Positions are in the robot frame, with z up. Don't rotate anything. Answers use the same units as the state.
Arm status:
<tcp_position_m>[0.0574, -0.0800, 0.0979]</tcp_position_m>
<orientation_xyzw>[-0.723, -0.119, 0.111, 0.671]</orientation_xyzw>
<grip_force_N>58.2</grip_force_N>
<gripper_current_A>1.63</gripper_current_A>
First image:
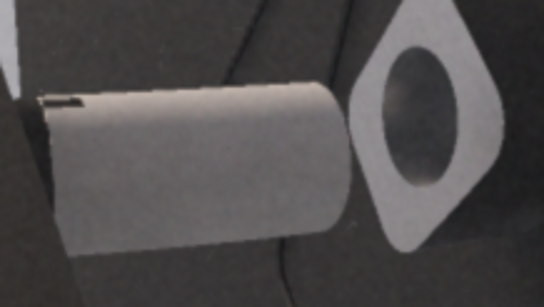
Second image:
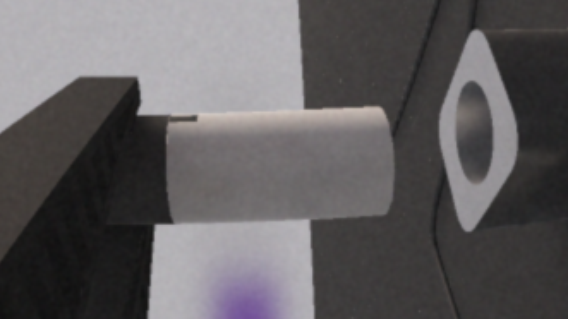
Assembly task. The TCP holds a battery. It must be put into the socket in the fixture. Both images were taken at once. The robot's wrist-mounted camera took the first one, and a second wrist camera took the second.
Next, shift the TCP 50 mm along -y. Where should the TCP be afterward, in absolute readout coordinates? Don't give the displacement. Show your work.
Now at [0.0574, -0.0800, 0.0979]
Move by [0.0000, -0.0500, 0.0000]
x: 0.0574 + 0.0000 = 0.0574
y: -0.0800 - 0.0500 = -0.1300
z: 0.0979 + 0.0000 = 0.0979
=> [0.0574, -0.1300, 0.0979]
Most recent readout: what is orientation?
[-0.723, -0.119, 0.111, 0.671]
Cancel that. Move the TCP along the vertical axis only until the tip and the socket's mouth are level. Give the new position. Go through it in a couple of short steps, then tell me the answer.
Now at [0.0574, -0.0800, 0.0979]
Move by [0.0000, 0.0000, -0.0209]
x: 0.0574 + 0.0000 = 0.0574
y: -0.0800 + 0.0000 = -0.0800
z: 0.0979 - 0.0209 = 0.0770
=> [0.0574, -0.0800, 0.0770]
